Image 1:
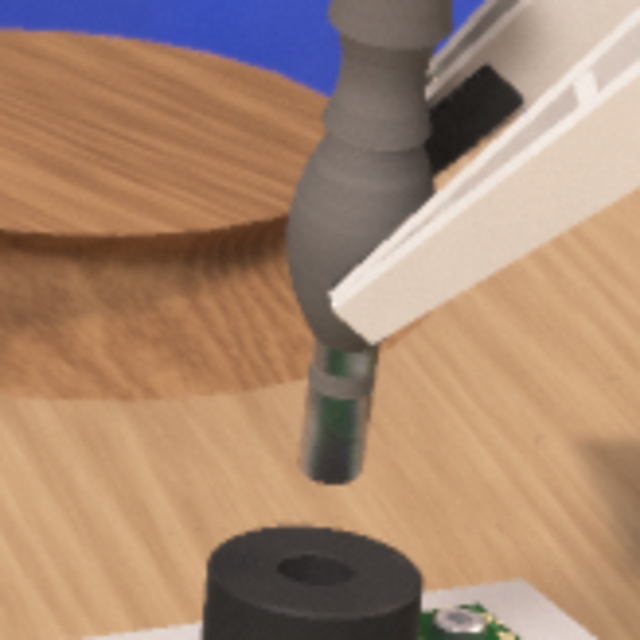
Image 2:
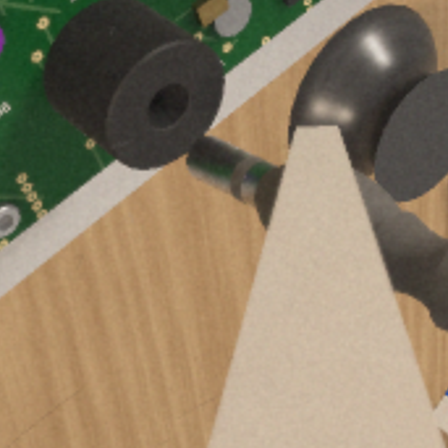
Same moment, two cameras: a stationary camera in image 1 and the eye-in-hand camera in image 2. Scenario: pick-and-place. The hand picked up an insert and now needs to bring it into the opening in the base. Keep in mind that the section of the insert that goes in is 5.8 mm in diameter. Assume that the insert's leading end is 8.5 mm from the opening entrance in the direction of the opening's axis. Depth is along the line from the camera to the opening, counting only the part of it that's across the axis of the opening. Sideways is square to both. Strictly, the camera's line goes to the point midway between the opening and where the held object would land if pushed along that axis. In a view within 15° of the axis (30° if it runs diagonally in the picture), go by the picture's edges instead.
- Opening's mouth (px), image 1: (315, 568)
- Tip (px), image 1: (329, 467)
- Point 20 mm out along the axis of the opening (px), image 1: (335, 357)
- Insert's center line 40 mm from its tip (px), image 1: (384, 66)
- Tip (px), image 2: (203, 156)
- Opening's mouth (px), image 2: (169, 107)
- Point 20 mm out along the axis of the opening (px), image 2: (268, 178)
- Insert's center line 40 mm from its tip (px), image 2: (431, 268)
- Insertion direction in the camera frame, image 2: [-0.72, -0.40, 0.57]
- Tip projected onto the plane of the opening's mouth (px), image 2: (163, 126)
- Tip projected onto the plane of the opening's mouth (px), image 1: (321, 555)

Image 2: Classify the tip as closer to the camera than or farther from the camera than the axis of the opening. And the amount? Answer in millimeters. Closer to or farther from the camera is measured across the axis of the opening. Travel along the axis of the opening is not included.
Farther, 1.5 mm

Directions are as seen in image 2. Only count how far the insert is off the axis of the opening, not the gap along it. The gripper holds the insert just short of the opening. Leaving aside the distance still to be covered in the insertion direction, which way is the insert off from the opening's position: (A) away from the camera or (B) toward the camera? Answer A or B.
A

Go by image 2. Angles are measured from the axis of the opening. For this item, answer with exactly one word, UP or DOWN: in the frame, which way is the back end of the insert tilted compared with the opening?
UP

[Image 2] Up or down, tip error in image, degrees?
Down 7°

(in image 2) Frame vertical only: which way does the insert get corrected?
Toward the top

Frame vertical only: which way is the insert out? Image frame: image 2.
Toward the bottom

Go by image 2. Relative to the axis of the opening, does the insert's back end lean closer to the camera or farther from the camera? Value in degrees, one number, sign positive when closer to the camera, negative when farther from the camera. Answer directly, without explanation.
8

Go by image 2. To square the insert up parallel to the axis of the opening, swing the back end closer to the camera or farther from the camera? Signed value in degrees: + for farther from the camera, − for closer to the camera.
8

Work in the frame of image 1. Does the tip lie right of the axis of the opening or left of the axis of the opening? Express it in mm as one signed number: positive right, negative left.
0.4

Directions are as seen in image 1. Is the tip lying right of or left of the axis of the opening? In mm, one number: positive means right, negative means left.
0.4

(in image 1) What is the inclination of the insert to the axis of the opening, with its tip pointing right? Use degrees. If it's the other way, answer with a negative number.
-2

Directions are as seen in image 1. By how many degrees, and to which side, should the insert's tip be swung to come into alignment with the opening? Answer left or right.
2 degrees, right
